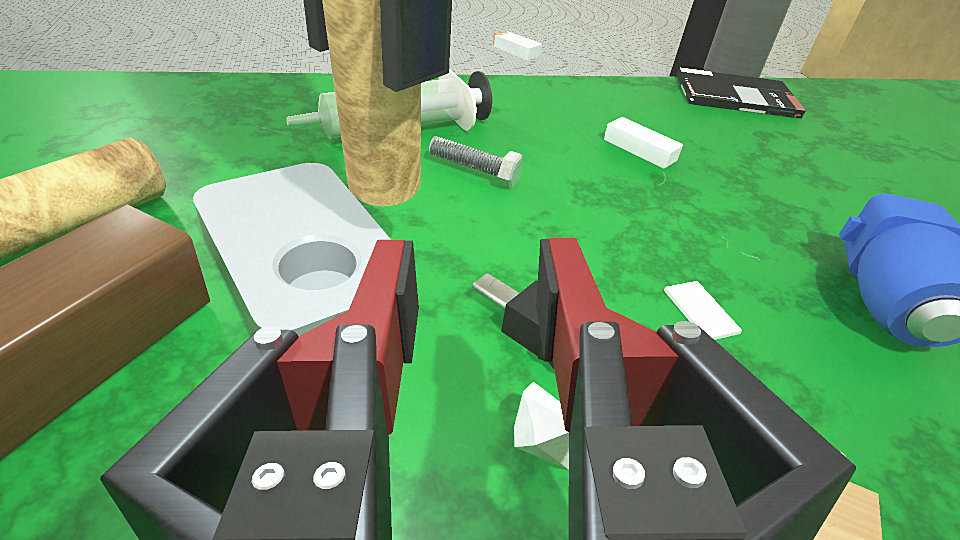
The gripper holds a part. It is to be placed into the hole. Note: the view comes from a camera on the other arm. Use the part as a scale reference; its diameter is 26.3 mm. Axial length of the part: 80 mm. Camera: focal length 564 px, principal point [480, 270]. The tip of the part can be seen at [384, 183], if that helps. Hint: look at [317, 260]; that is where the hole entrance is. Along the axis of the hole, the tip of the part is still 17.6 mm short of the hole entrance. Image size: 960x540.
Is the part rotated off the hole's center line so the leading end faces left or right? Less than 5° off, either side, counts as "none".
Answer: none

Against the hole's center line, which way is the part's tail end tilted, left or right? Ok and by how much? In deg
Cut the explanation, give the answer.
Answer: 3° left

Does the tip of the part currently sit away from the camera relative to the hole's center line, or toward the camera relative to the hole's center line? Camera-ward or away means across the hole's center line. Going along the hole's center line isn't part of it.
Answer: away

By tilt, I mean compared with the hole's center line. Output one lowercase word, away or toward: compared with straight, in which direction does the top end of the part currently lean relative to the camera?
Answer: toward

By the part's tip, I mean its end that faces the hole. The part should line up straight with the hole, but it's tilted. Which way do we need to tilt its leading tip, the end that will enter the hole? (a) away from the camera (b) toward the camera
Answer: b

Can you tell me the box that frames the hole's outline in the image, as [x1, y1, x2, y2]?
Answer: [277, 237, 356, 286]

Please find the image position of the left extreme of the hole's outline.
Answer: [277, 262]

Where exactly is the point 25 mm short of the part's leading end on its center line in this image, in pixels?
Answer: [380, 128]

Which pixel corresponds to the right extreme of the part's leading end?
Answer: [415, 181]

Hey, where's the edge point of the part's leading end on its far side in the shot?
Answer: [381, 162]

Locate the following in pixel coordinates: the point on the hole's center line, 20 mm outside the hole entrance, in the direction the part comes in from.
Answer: [311, 214]

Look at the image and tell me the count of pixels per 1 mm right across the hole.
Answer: 3.0

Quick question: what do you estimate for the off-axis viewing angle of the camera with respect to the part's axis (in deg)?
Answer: 47

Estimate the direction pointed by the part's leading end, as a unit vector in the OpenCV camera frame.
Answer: [-0.08, 0.61, 0.79]

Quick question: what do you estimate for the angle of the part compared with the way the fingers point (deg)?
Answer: 10

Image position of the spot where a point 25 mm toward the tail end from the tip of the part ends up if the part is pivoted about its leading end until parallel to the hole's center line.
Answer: [383, 120]

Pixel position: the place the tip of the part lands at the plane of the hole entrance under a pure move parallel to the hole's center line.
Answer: [385, 222]

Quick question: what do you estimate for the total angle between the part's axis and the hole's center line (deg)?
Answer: 11
